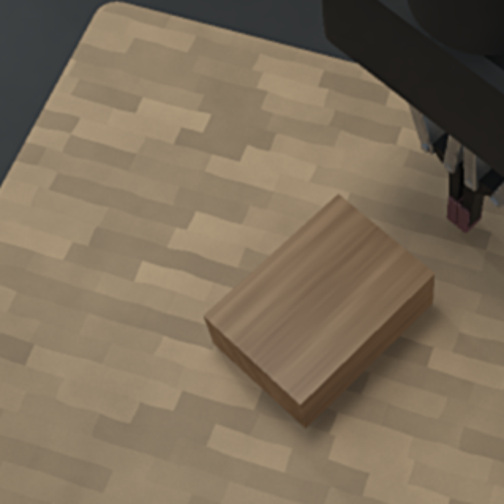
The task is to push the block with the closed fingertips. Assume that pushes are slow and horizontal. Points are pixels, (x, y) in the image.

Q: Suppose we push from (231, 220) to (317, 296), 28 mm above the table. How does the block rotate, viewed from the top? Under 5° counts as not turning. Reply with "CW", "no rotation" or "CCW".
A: no rotation
